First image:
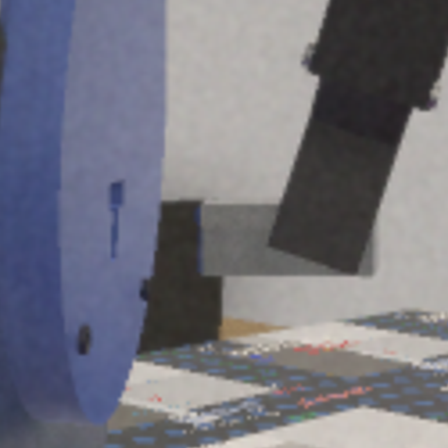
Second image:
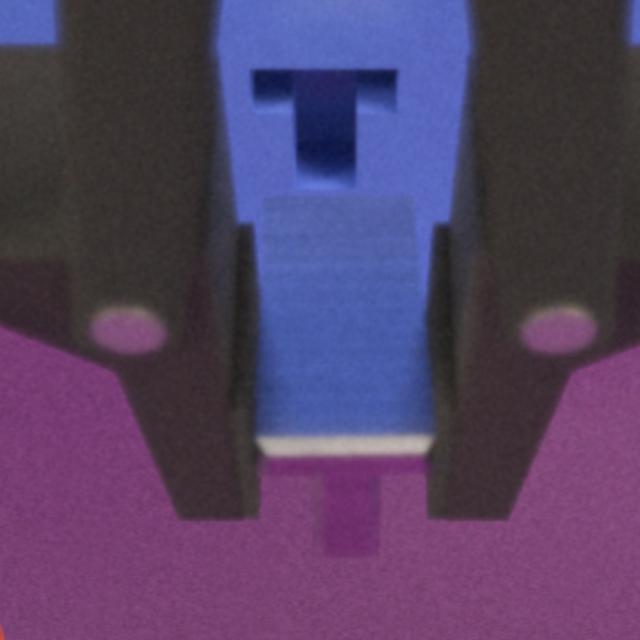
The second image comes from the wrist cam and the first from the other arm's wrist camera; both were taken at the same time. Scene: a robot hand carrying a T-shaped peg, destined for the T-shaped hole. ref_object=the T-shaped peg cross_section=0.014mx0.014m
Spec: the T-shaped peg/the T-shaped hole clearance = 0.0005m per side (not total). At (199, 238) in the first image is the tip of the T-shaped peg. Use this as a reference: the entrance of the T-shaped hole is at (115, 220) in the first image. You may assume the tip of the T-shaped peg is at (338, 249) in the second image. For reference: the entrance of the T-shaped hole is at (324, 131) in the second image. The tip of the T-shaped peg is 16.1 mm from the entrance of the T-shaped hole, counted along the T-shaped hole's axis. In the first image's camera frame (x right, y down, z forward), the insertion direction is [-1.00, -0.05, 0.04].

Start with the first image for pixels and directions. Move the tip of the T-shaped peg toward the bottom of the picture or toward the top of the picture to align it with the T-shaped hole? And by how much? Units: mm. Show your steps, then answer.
Tip at (199, 238), T-shaped hole at (115, 220)
Gap along the axis ≈ 16.1 mm
Pushed straight in, it lands at (116, 233)
Its miss has a component of 12.7 px toward the bottom of the picture
Scale that way ≈ 5.23 px/mm
Offset = 12.7 / 5.23 = 2.4 mm
Answer: up, 2.4 mm

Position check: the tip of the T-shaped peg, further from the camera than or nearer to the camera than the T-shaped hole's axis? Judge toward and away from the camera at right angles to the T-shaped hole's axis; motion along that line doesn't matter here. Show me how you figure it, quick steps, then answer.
The first image: tip at (199, 238), T-shaped hole at (115, 220)
The second image: tip at (338, 249), T-shaped hole at (324, 131)
Let g be the gap along the axis, d the offset away from the first image's camera, and s the offset downward in the first image
s ≈ 2.4 mm
In the first image it looks 16.2 mm out along the axis: 0.98 g + 0.18 d = 16.2
In the second image it looks 1.5 mm across the axis (right is positive): 1.0 d - 0.08 s = 1.5
Solving: g = 16.2 mm, d = 1.7 mm
Answer: further

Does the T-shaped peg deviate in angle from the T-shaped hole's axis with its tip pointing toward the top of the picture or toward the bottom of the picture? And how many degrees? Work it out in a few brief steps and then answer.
Tip at (199, 238)
30 mm back along its center line: (355, 238)
If it were straight, that would be at (355, 246)
The difference has a component of 7.5 px toward the top of the picture
At about 5.24 px/mm, that's 7.5 / 5.24 = 1.4 mm
Its back end leans asin(1.4 / 30) = 3° that way, so its tip points toward the bottom of the picture
Answer: down, 3°

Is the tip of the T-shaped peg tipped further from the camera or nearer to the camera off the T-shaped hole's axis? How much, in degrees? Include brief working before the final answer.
If it were straight, the T-shaped peg would be seen about 83° from end-on
It's seen about 84° from end-on
Its back end leans 84 - 83 = 1° further from the camera, so its tip points nearer to the camera
Answer: nearer, 1°
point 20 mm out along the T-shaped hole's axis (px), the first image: (219, 226)
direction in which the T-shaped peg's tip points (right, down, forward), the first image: [-1.00, 0.00, 0.02]
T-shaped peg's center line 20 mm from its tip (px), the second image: (342, 387)
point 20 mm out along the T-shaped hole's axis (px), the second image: (323, 254)
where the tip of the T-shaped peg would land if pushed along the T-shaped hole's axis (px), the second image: (339, 151)

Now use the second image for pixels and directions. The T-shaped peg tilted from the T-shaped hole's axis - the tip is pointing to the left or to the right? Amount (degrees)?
left, 1°

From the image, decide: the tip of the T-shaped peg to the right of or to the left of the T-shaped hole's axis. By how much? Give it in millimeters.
right, 1.5 mm

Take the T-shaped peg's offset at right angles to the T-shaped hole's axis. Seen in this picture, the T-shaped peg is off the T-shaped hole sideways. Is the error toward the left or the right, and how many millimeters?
Toward the right, 1.5 mm
